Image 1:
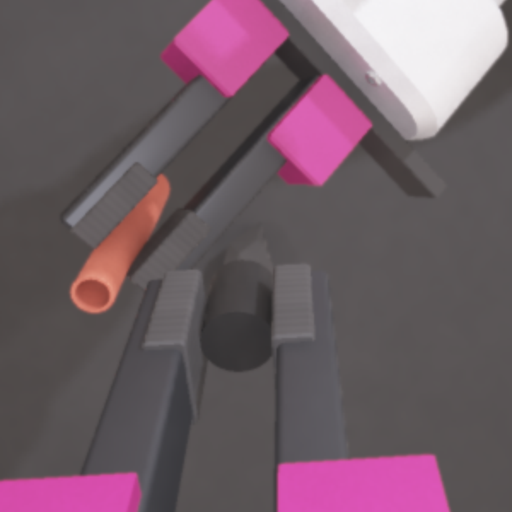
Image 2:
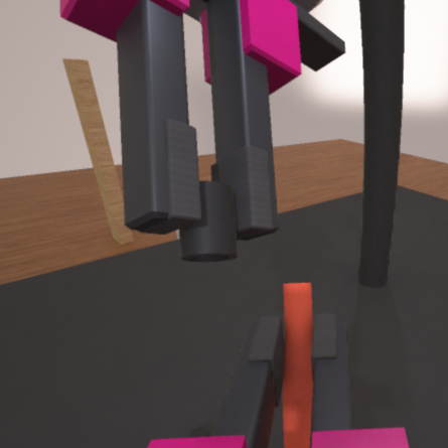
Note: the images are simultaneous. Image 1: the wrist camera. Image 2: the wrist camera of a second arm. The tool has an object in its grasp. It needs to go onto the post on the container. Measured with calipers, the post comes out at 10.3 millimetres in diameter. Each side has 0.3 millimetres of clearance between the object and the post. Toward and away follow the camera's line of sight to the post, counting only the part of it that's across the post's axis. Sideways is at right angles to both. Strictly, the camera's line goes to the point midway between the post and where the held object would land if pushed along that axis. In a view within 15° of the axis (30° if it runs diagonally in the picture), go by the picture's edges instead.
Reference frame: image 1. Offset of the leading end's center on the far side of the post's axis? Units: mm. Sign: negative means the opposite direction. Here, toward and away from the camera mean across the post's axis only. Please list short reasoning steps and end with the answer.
Image 1: leading end at [243, 287], post at [92, 294]
Image 2: leading end at [210, 258], post at [297, 283]
Let g be the gap along the axis, d the offset away from image 1's camera, and s the offset to the right in image 1
s ≈ 33.3 mm
In image 1 it looks -15.3 mm out along the axis: 0.55 g + 0.82 d - 0.15 s = -15.3
In image 2 it looks 8.1 mm out along the axis: 1.0 g = 8.1
Solving: g = 8.1 mm, d = -18.0 mm
Answer: -18.0

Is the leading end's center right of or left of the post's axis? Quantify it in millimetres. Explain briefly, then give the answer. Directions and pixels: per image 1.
Leading end at [243, 287], post at [92, 294]
Gap along the axis ≈ 8.2 mm
Pushed straight on, it lands at [245, 270]
Its miss has a component of 138.2 px right
Scale that way ≈ 4.15 px/mm
Offset = 138.2 / 4.15 = 33.3 mm
Answer: 33.3 mm right

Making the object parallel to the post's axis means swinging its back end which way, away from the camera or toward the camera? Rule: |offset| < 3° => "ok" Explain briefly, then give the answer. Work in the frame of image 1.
If it were straight, the object would be seen about 30° from end-on
It's seen about 34° from end-on
Its back end leans 34 - 30 = 4° away from the camera, so its leading end points toward the camera
Answer: toward
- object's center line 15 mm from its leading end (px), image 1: [239, 327]
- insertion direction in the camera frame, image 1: [-0.06, -0.37, 0.93]
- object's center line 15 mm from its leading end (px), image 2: [206, 207]
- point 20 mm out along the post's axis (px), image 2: [295, 229]
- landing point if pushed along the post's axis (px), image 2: [211, 286]
